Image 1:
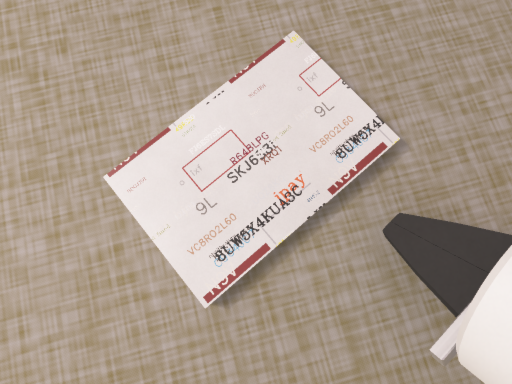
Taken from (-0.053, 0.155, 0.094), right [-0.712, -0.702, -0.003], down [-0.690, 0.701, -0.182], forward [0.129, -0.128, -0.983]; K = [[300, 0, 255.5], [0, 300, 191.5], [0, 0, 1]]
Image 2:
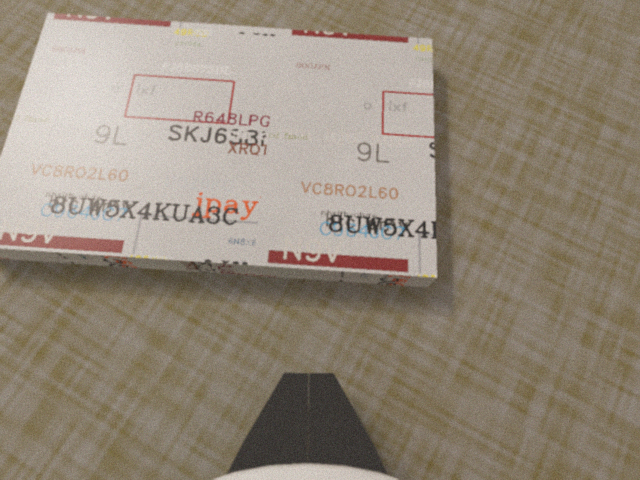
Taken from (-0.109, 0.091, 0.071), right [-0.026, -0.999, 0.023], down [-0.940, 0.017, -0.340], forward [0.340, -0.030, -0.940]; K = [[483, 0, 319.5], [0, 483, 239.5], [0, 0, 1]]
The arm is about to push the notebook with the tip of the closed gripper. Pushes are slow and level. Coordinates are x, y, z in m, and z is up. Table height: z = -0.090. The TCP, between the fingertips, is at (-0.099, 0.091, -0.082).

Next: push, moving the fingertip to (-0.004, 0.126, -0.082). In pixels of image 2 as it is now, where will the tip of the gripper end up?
(210, 113)

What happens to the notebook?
It slides along with almost no turn.

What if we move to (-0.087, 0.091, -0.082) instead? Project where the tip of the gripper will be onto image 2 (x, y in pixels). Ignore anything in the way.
(308, 338)

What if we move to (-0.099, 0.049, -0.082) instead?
(446, 376)
